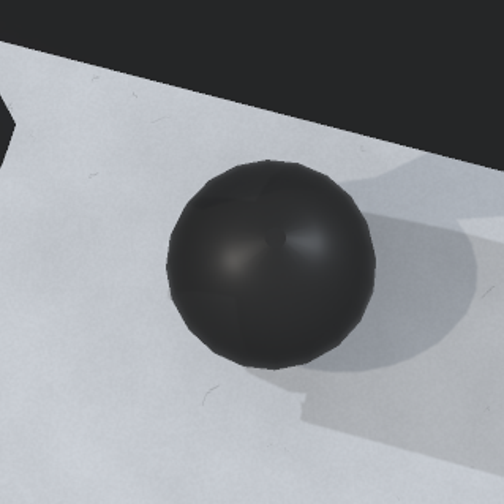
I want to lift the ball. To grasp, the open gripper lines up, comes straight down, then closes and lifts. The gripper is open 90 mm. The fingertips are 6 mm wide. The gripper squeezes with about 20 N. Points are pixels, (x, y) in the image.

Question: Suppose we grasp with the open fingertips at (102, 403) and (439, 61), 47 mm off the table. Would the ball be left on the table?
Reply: Yes
